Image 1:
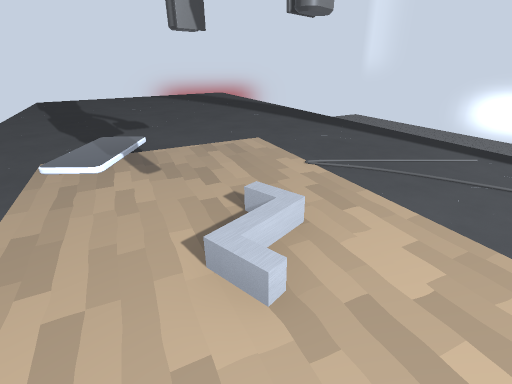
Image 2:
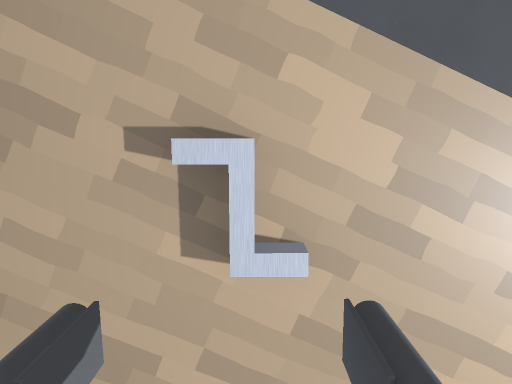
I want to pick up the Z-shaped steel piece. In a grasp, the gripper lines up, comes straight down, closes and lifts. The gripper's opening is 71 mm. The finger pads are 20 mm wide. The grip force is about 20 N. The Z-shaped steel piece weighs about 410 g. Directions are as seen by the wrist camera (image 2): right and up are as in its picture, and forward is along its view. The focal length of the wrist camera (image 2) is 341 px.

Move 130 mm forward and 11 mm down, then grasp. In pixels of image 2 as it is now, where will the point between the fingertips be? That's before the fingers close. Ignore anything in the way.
(241, 268)

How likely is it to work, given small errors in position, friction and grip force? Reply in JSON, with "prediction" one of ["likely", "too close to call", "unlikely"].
{"prediction": "unlikely"}

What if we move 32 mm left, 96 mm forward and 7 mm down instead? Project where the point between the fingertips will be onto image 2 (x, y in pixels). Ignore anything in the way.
(183, 275)

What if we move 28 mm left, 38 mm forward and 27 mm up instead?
(163, 225)

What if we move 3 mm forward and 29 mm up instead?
(223, 230)
